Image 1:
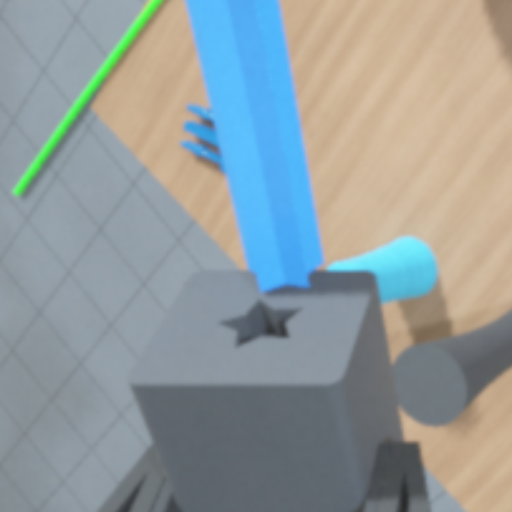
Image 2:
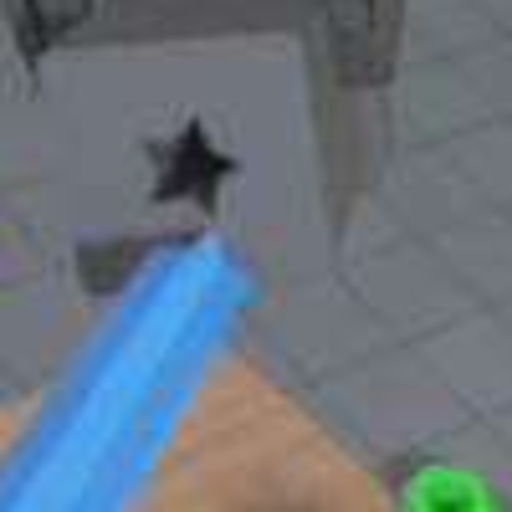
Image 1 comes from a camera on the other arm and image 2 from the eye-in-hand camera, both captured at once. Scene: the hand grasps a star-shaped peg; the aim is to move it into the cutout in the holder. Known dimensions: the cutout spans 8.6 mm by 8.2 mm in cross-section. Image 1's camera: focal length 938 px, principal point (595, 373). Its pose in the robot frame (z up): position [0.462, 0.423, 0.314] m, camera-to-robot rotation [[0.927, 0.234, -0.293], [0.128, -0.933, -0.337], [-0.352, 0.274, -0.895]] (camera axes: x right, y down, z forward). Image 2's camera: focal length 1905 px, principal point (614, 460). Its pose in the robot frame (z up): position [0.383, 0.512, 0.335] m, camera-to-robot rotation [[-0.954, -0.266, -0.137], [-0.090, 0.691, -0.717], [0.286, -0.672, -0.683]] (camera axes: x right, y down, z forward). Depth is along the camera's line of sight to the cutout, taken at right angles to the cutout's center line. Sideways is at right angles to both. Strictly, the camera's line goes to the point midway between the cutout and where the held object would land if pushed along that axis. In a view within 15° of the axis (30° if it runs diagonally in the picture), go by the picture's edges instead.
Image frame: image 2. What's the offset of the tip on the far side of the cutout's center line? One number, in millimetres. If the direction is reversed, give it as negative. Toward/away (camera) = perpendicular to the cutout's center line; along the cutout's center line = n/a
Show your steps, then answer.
Image 2: tip at (201, 275), cutout at (188, 169)
Image 1: tip at (286, 274), cutout at (261, 322)
Let g be the gap along the axis, d the offset away from image 2's camera, and s the offset to the right in image 2
s ≈ 5.1 mm
In image 2 it looks 6.5 mm out along the axis: 0.34 g + 0.94 d - 0.05 s = 6.5
In image 1 it looks 4.5 mm out along the axis: 0.84 g + 0.25 d + 0.48 s = 4.5
Solving: g = 0.3 mm, d = 7.1 mm
Answer: 7.1

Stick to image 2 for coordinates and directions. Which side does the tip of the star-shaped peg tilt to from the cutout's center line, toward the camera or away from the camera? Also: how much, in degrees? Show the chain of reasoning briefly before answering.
If it were straight, the star-shaped peg would be seen about 22° from end-on
It's seen about 23° from end-on
Its back end leans 23 - 22 = 1° away from the camera, so its tip points toward the camera
Answer: toward, 1 degree

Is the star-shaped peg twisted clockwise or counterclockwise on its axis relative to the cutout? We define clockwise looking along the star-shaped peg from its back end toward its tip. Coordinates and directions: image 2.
clockwise
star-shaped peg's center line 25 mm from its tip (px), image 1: (240, 46)
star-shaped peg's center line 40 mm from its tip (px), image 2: (62, 492)
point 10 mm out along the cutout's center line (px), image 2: (163, 206)
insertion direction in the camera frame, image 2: [-0.01, -0.42, 0.91]
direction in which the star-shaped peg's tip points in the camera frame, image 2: [0.02, -0.42, 0.91]
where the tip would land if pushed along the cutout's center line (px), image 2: (202, 274)
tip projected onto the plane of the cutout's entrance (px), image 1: (287, 276)
